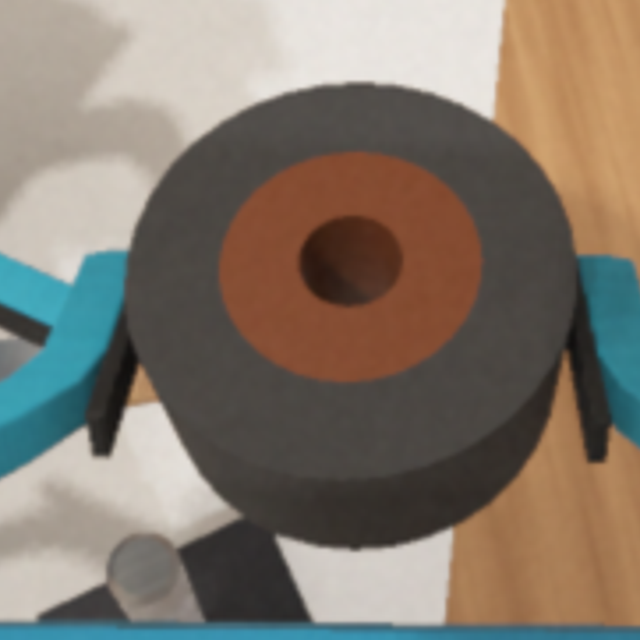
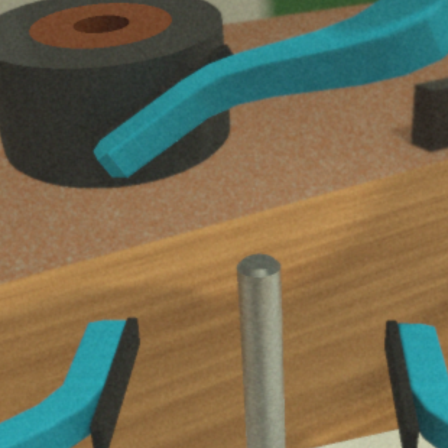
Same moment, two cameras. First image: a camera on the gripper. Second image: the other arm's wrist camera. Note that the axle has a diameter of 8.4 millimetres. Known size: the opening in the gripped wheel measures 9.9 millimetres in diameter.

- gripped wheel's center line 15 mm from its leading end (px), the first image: (354, 293)
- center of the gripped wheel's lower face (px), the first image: (362, 357)

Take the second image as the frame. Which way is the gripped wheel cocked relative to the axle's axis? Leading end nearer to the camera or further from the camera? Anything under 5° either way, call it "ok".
further

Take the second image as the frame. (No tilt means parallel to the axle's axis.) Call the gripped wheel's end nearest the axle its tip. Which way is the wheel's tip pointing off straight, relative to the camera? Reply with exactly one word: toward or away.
away
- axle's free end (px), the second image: (258, 261)
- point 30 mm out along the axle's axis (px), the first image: (105, 495)

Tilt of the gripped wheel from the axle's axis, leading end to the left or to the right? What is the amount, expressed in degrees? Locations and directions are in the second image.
2° right
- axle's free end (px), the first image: (142, 566)
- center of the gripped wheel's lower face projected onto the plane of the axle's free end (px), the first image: (355, 417)
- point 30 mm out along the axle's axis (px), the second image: (252, 105)
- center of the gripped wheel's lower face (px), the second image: (120, 136)

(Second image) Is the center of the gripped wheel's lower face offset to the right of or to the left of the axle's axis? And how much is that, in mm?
24.0 mm left

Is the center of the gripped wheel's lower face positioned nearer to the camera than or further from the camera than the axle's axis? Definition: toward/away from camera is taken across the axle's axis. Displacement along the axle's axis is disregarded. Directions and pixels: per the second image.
further

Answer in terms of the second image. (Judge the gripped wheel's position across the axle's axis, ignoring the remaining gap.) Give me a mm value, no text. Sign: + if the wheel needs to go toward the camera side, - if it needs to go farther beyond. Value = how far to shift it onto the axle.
18.5
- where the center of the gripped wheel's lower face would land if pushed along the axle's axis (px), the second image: (132, 229)
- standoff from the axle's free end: 19.8 mm

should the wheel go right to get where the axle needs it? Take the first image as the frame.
no

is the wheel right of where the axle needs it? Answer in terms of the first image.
yes
